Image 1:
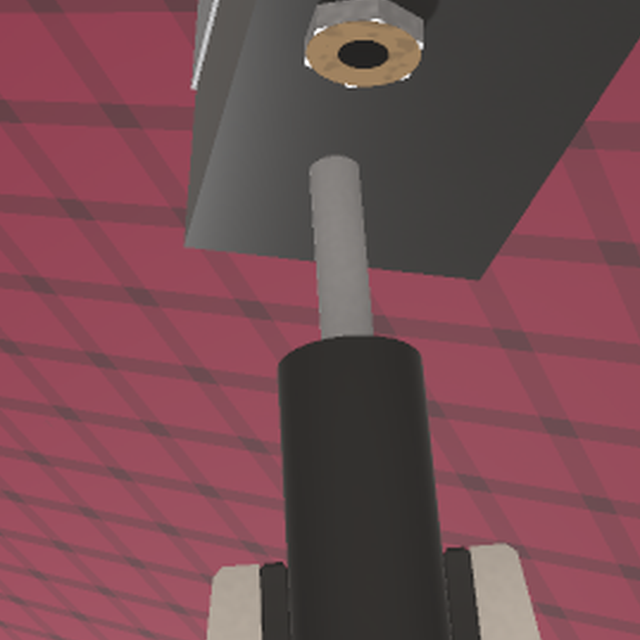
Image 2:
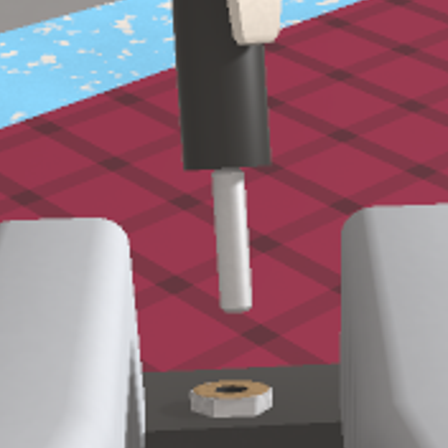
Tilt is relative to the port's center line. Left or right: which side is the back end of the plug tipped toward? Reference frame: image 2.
Left
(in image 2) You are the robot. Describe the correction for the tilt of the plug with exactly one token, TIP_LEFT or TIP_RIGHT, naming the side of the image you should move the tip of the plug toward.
TIP_LEFT
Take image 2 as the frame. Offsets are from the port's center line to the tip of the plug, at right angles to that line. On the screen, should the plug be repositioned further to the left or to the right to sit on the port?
It should be repositioned further to the left.
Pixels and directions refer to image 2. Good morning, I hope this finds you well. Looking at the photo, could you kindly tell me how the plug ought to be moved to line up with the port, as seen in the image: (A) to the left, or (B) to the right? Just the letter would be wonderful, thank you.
A
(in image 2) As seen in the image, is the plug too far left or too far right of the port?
Too far right
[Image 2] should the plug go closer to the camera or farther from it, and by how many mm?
farther from the camera, 2.1 mm
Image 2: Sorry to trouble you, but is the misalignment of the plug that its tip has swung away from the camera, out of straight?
No
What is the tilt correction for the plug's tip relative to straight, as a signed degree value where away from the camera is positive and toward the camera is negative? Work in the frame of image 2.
+5°
